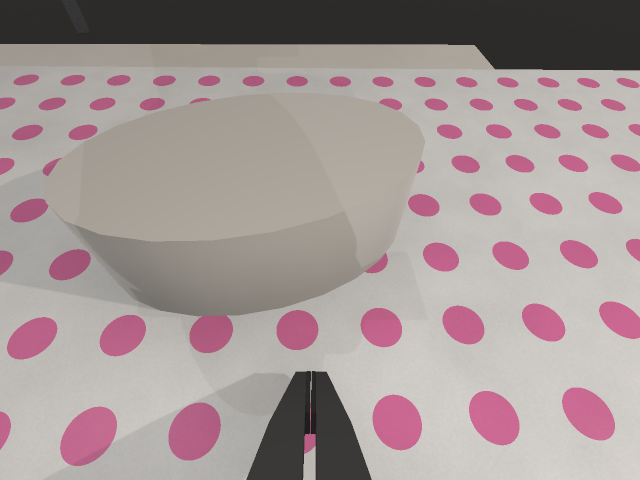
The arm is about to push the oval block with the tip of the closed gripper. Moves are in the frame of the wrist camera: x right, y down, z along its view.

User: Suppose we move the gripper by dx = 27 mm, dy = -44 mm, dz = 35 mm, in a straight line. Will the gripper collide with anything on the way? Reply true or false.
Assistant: true

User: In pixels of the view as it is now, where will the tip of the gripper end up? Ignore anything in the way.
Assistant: [377, 238]

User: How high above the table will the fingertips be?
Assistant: 7 mm
